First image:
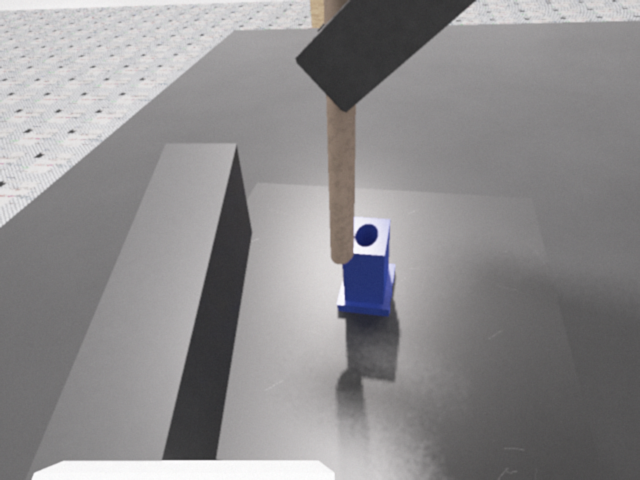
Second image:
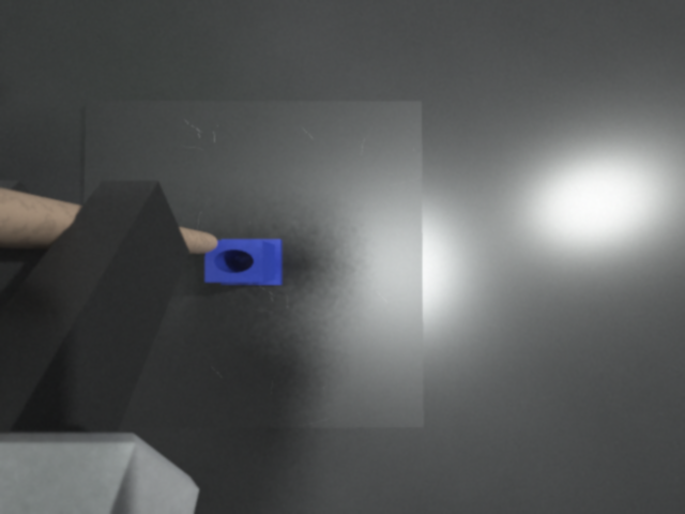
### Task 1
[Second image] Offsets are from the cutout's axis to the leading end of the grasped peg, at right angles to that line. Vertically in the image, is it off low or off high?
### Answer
High
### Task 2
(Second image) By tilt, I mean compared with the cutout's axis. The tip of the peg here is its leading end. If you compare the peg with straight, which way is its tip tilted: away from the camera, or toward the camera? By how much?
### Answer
Away from the camera, 4 degrees
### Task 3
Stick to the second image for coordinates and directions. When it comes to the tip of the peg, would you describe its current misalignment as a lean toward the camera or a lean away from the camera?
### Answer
Away
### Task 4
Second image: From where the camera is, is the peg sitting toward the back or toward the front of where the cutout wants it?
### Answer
back
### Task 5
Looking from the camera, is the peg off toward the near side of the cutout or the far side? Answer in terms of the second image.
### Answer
Far side
